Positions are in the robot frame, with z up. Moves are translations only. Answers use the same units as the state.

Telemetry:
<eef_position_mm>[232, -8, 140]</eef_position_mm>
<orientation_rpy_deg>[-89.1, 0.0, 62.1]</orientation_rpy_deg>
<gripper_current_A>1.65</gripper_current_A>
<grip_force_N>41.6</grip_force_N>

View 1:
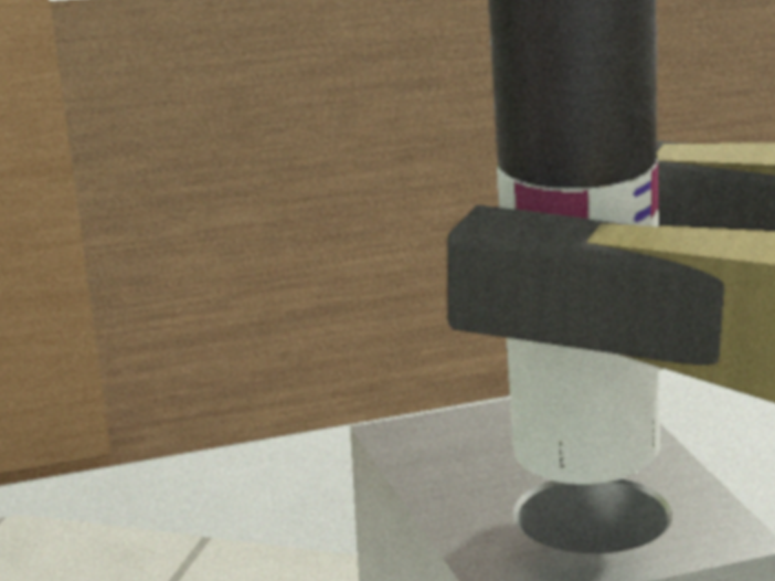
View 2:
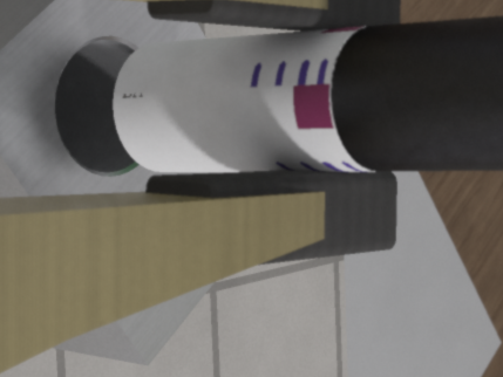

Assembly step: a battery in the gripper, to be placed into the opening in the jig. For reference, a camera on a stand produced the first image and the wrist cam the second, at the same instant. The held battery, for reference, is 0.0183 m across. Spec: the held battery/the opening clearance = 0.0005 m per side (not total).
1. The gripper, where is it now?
[232, -8, 140]

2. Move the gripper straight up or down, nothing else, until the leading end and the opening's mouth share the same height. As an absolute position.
[232, -8, 131]
